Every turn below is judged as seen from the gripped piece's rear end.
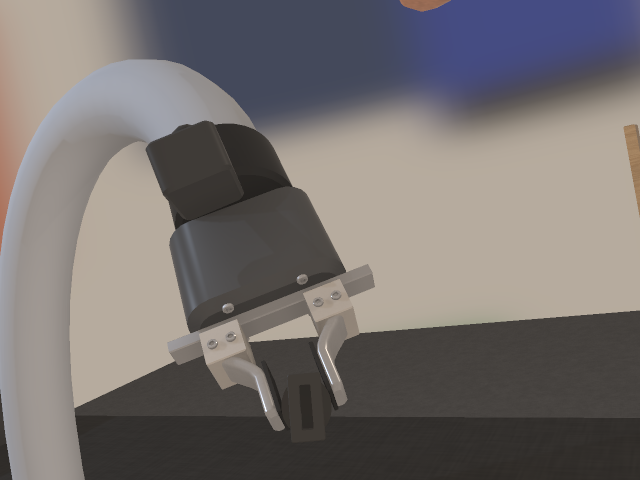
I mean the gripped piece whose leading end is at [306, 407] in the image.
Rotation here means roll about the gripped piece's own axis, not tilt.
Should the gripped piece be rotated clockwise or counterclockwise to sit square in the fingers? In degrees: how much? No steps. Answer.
Clockwise, 16.8°
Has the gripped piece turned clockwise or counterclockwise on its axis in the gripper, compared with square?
Counterclockwise
